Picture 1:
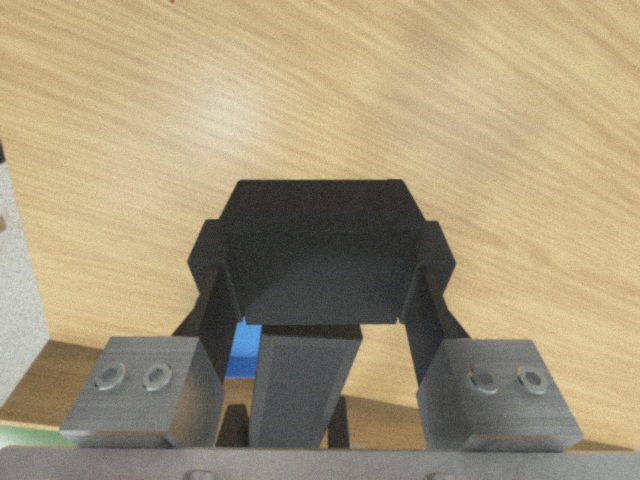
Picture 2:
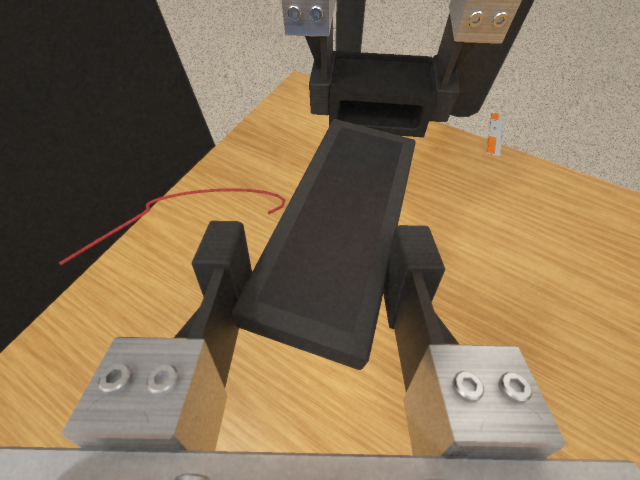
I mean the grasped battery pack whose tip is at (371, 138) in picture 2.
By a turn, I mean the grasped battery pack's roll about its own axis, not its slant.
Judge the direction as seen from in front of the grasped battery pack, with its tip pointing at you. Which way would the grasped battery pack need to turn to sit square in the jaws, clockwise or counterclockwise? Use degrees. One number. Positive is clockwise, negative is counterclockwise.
4
